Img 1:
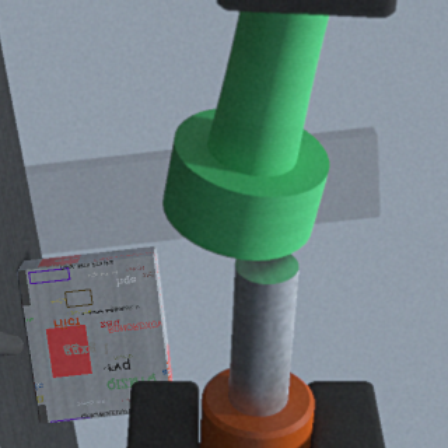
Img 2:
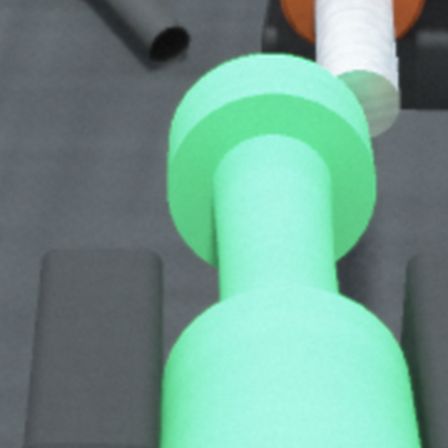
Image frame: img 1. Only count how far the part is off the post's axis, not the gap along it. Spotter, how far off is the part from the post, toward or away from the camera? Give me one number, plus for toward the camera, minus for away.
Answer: -8 mm
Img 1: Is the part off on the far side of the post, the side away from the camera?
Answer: Yes
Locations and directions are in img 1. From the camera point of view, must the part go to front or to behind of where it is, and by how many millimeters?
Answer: To front, 8 mm
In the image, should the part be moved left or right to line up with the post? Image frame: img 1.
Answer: Right
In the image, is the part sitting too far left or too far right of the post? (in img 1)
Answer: Left
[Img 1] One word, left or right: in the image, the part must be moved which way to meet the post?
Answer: right
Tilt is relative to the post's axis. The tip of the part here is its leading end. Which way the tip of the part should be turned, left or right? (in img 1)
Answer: It should be turned to the right.
